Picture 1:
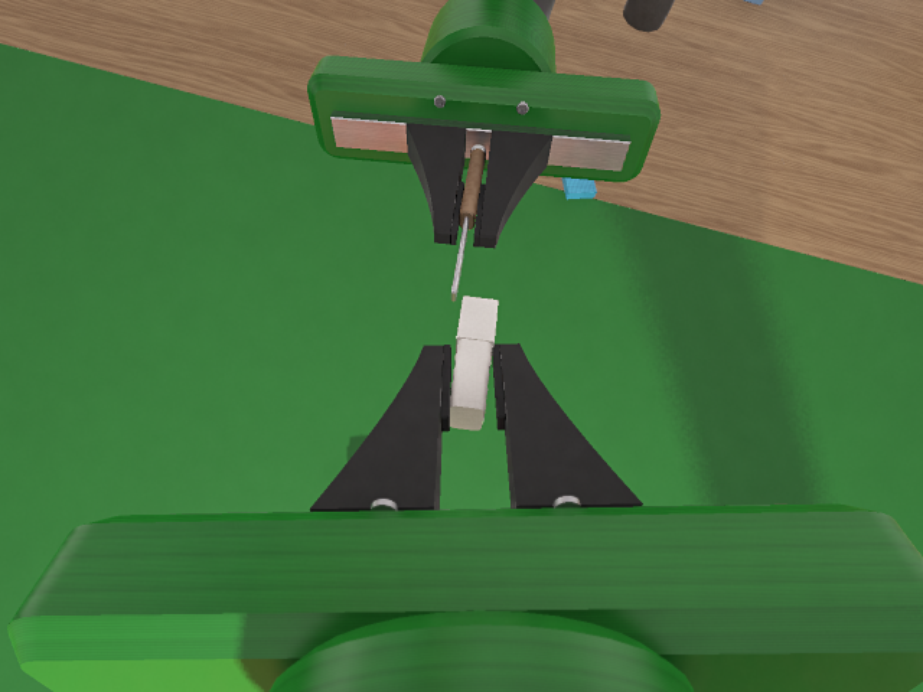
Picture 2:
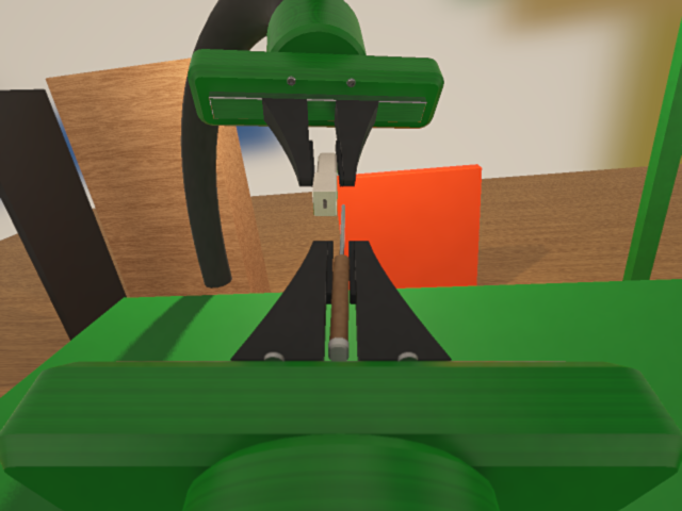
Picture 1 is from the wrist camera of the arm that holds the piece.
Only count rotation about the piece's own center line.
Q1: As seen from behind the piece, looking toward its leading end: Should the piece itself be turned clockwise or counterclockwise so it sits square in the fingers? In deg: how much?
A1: counterclockwise, 5°

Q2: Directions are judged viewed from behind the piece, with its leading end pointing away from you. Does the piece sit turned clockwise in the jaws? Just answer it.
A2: yes

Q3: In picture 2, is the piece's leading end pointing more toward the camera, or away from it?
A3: toward

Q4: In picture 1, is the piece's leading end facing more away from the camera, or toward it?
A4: away
